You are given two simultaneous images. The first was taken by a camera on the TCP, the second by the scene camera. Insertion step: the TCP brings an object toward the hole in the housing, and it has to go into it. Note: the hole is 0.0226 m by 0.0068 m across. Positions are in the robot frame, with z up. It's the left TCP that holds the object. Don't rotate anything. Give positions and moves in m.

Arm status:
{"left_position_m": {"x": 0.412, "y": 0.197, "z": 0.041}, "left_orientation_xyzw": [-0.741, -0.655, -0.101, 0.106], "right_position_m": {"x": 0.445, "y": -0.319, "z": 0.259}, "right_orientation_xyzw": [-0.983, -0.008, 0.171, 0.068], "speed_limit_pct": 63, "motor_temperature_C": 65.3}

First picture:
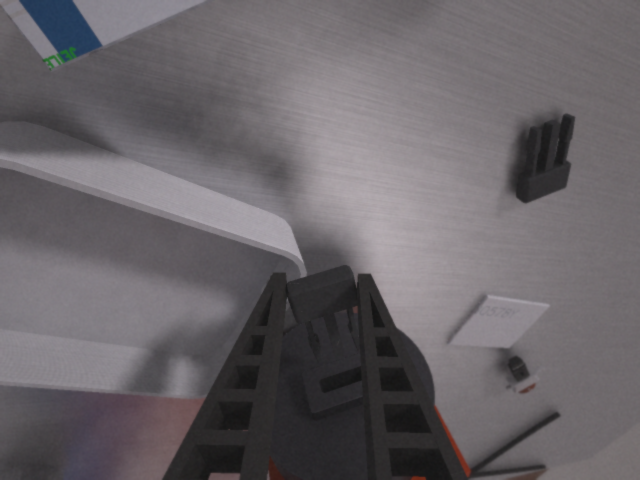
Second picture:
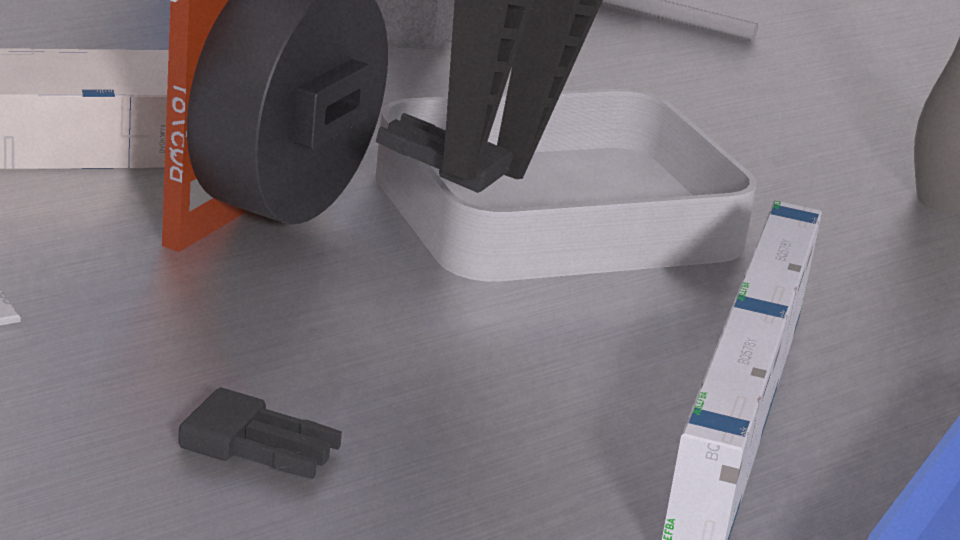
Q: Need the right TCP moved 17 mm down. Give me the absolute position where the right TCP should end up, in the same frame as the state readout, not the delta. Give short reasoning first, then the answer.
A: Now at {"x": 0.445, "y": -0.319, "z": 0.259}
Move by {"x": 0.000, "y": 0.000, "z": -0.017}
x: 0.445 + 0.000 = 0.445
y: -0.319 + 0.000 = -0.319
z: 0.259 - 0.017 = 0.242
Answer: {"x": 0.445, "y": -0.319, "z": 0.242}
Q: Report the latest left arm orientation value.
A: [-0.741, -0.655, -0.101, 0.106]
